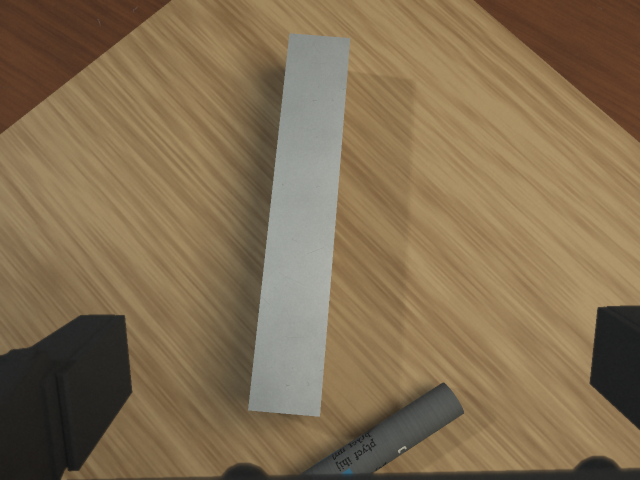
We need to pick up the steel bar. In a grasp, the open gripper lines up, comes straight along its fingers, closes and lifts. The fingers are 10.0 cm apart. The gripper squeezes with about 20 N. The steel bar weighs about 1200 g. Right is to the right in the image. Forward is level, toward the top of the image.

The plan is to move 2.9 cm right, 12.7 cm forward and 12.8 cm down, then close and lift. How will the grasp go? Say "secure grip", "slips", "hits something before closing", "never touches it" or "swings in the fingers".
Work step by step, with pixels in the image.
Open fingertips: (295, 101) and (490, 98)
Their height above the table: 1.2 cm
Way in: a finger hits the steel bar at (280, 118).
Answer: hits something before closing
